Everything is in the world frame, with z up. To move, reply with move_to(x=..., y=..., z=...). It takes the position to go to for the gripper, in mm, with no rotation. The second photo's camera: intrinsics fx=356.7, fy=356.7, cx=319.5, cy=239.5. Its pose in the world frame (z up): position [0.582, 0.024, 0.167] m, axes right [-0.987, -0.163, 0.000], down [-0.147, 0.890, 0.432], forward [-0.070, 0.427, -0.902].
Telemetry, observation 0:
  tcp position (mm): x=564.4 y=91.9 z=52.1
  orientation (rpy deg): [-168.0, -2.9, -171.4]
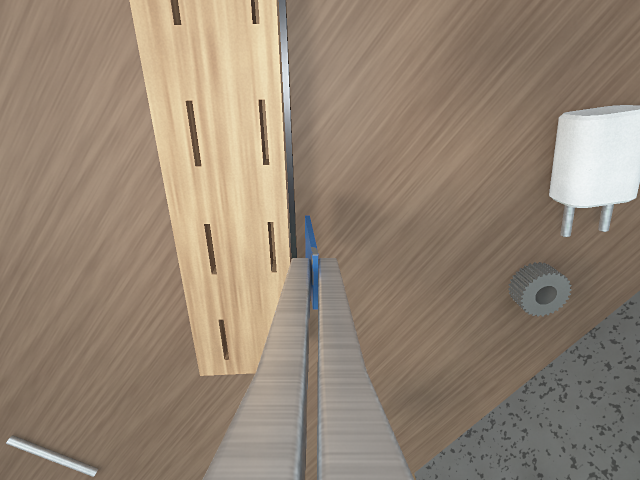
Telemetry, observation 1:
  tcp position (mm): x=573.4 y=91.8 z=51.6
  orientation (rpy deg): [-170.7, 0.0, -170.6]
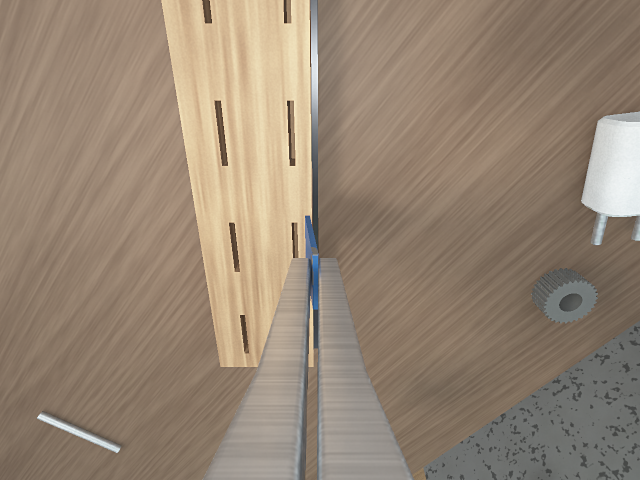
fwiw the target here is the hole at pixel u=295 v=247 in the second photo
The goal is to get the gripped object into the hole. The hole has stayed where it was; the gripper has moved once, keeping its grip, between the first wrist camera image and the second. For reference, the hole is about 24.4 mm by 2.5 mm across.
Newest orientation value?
[-170.7, 0.0, -170.6]
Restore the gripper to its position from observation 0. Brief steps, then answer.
Now at x=573.4 y=91.8 z=51.6
Move by x=-9.0 y=0.1 z=0.5
x: 573.4 - 9.0 = 564.4
y: 91.8 + 0.1 = 91.9
z: 51.6 + 0.5 = 52.1
Answer: move_to(x=564.4, y=91.9, z=52.1)
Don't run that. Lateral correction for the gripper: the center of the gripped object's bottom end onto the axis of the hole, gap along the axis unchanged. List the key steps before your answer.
Now at x=573.4 y=91.8 z=51.6
Move by x=4.8 y=5.0 z=0.0
x: 573.4 + 4.8 = 578.2
y: 91.8 + 5.0 = 96.8
z: 51.6 + 0.0 = 51.6
Answer: move_to(x=578.2, y=96.8, z=51.6)
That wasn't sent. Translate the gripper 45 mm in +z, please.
move_to(x=573.4, y=91.8, z=96.6)
